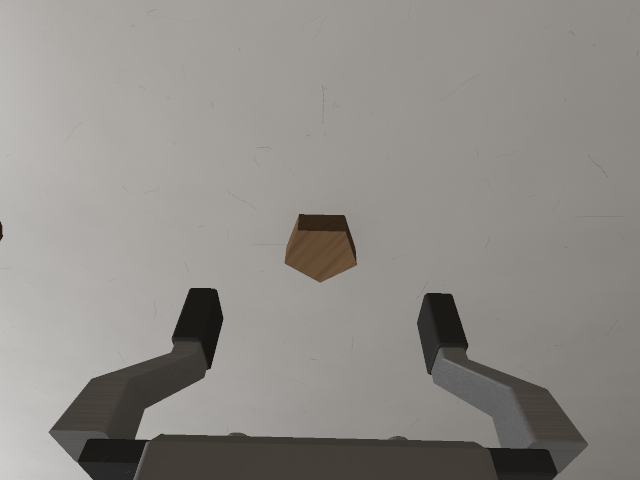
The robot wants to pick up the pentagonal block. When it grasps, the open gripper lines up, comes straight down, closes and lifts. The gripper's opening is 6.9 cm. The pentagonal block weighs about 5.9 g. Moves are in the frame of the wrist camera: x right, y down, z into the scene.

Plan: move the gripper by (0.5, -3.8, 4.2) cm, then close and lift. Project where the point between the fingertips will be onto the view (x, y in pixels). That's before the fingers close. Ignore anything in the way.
(332, 205)

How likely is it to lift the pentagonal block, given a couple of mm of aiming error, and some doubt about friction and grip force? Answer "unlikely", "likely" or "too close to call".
unlikely

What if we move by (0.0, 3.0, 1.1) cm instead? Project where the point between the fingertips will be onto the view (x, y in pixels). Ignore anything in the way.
(321, 380)

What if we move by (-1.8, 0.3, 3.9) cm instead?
(279, 299)

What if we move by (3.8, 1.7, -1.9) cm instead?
(448, 373)

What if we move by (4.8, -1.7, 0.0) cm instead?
(458, 257)

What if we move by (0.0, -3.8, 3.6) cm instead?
(320, 206)

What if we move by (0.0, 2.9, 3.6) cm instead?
(319, 358)

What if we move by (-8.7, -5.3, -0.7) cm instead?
(55, 148)
